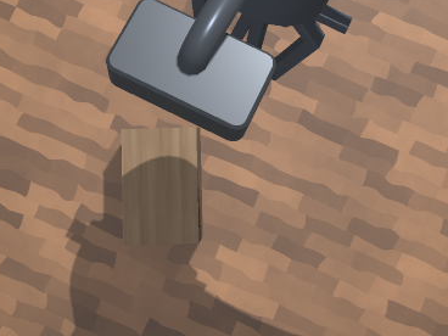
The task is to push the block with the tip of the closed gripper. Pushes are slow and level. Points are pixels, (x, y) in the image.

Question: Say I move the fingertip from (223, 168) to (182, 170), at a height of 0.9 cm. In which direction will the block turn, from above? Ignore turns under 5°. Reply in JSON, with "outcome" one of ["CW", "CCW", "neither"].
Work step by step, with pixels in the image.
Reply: In the image, it goes mostly left.
The center of mass is at (163, 184).
The push's line passes above the center of mass.
Pushing left, above the center of mass, turns it counterclockwise.
Answer: {"outcome": "CCW"}
